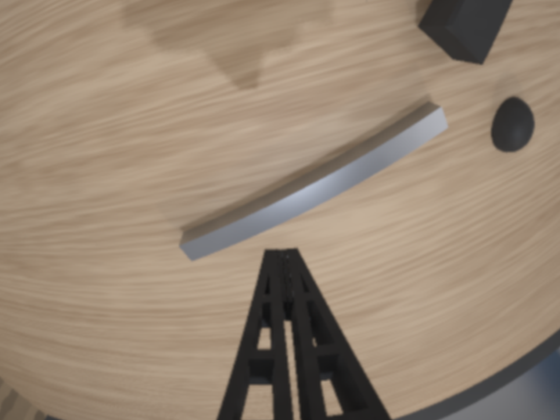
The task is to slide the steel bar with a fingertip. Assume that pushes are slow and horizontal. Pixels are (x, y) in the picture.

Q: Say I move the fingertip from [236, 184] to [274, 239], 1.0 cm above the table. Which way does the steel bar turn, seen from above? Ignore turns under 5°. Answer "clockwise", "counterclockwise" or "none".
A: counterclockwise
